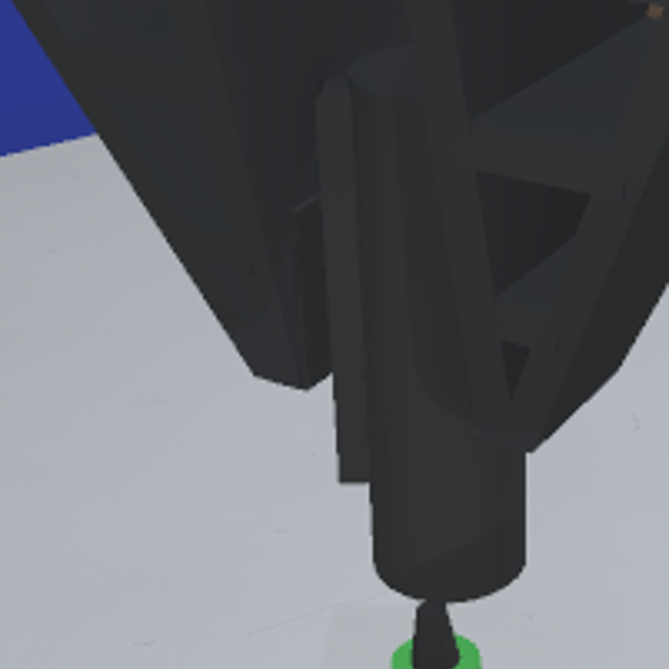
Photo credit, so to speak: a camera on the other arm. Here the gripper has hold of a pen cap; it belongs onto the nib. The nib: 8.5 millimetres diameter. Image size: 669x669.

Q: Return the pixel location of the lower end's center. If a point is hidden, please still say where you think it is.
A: (450, 560)
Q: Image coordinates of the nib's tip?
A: (431, 608)
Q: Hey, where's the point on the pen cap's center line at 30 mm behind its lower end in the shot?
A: (441, 231)
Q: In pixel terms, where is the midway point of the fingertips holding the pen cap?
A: (438, 374)
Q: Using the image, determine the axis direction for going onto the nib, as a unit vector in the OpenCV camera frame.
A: [0.00, 0.89, 0.46]
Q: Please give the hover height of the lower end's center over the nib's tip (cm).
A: 0.42 cm
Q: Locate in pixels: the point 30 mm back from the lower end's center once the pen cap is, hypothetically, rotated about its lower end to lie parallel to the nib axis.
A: (427, 229)
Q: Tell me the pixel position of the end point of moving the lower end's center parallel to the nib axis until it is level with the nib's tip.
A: (453, 601)
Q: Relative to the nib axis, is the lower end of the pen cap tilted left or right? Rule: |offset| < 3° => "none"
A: none
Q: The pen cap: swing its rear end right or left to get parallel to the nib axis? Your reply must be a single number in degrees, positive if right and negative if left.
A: -2
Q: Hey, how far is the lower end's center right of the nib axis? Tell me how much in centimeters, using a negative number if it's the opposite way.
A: 0.19
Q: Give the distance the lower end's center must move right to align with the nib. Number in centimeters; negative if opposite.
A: -0.19
